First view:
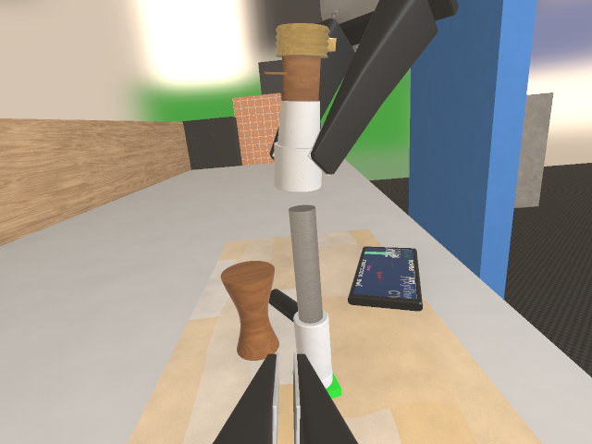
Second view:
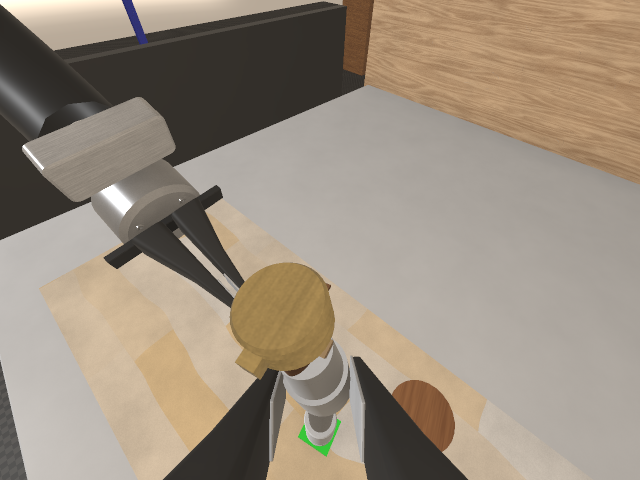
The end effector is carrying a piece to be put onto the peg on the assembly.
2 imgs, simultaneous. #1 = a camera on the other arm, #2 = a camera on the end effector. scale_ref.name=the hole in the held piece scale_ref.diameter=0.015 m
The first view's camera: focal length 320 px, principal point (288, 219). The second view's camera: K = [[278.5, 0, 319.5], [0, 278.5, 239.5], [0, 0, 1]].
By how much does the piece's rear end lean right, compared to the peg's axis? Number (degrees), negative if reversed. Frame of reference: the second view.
-9

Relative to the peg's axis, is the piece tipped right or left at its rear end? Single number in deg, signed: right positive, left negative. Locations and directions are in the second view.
-9
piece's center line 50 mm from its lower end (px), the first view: (301, 81)
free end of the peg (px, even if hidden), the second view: (321, 394)

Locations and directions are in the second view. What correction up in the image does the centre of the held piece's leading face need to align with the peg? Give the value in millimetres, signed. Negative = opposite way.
-1.6

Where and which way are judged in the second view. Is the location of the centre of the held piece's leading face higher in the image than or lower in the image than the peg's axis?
higher
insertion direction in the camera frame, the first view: [0.09, 0.96, 0.28]
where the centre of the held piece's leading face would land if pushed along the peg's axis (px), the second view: (322, 390)
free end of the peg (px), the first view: (302, 208)

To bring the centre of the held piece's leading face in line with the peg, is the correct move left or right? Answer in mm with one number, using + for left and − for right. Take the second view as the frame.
+0.3
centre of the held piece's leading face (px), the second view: (323, 382)
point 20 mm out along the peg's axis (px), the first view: (298, 171)
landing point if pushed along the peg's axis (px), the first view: (299, 209)
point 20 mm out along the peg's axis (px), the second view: (322, 382)
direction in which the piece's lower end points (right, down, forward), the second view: [0.15, 0.65, 0.75]
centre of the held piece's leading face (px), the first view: (297, 185)

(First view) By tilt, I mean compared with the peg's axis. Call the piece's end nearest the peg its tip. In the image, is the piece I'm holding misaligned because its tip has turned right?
No

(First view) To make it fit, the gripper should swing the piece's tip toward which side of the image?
Right
